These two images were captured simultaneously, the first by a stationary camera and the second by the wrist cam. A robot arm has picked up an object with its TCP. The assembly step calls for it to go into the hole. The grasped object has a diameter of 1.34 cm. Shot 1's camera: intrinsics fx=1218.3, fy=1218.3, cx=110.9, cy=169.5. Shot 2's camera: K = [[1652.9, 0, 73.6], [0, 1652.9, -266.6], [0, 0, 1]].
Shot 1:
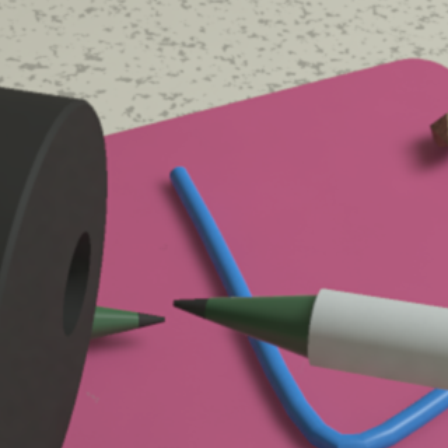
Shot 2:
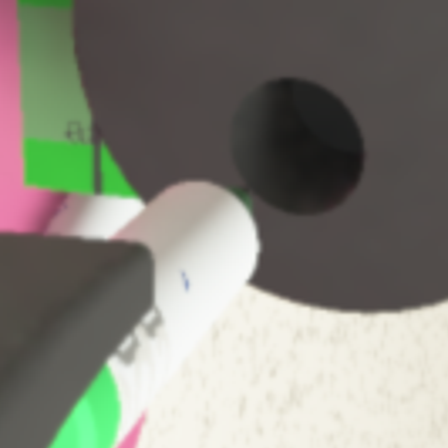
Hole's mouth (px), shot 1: [77, 283]
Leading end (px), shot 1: [173, 303]
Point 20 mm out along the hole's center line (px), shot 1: [184, 303]
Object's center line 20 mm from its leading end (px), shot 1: [282, 321]
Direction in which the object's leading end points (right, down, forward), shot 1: [-0.93, -0.12, 0.35]
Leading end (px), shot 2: [246, 192]
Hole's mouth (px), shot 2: [296, 146]
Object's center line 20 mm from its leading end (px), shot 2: [211, 228]
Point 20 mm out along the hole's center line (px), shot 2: [249, 192]
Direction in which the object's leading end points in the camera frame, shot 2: [0.30, 0.05, 0.95]
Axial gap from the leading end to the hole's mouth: 1.79 cm
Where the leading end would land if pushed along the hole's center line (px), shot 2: [288, 151]
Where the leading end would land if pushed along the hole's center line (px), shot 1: [78, 285]
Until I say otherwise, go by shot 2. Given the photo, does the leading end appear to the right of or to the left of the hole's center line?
Left
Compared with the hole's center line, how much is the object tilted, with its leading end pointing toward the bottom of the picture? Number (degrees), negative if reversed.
7
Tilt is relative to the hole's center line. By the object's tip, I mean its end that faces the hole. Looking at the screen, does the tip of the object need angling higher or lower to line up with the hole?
Higher
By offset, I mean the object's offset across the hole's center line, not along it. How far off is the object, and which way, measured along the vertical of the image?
0.8 mm toward the bottom
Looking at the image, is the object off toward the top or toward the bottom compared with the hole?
It's off toward the bottom of the image.
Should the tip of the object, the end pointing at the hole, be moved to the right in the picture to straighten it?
Yes
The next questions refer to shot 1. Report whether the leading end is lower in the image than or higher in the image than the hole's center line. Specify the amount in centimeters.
0.03 cm lower
